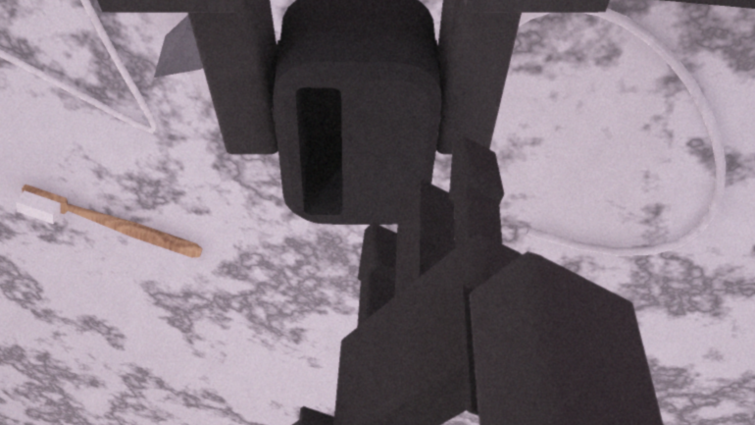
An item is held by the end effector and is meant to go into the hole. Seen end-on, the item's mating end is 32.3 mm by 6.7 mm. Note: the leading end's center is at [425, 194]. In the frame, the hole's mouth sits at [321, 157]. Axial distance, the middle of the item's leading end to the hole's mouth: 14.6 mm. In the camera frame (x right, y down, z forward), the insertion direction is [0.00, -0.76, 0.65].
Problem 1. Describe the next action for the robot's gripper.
Swing the item's rear end 3° to the right, pivoting on its leading end. Twist it 32° anticlockwise, as seen from its rear end. Move the item 18.5 mm to the left and 5.7 mm away from the viewer. Then push it straight in.

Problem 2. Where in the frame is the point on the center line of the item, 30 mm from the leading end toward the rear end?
[424, 352]

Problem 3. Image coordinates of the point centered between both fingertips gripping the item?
[424, 373]

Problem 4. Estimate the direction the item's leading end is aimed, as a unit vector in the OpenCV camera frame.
[0.06, -0.76, 0.65]

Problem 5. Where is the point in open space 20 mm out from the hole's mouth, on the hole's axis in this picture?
[316, 241]

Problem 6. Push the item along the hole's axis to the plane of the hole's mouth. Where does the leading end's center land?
[421, 134]

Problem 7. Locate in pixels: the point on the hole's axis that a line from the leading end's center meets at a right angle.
[317, 217]
